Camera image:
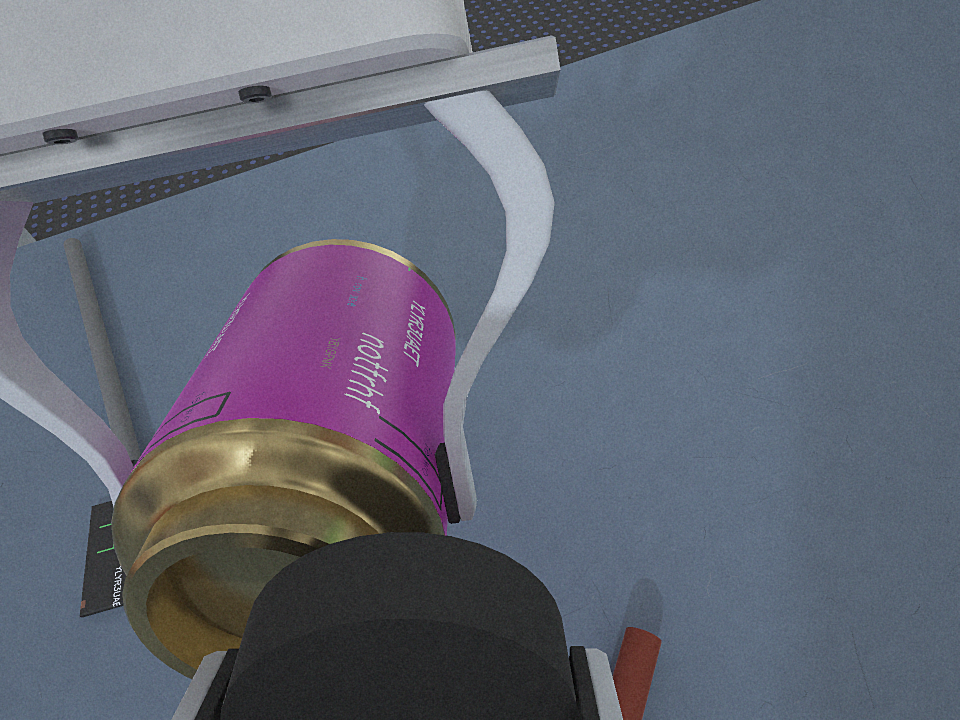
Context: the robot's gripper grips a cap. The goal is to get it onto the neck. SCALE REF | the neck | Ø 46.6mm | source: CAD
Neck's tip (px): (261, 624)
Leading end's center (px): (407, 643)
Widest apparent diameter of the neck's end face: 268 px
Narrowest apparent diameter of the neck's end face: 161 px
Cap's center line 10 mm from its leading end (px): (404, 700)
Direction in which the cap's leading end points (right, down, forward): [-0.04, -0.52, 0.85]
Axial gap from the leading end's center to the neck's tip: 3.7 mm
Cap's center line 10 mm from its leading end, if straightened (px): (402, 700)
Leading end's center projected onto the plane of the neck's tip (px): (409, 624)
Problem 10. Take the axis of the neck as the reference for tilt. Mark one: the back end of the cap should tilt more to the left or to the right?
left
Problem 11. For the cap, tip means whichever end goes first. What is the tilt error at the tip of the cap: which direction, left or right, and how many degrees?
Left, 2°
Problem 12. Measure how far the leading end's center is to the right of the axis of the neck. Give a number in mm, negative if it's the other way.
24.7
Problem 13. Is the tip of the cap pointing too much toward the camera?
No
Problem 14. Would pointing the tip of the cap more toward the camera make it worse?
No
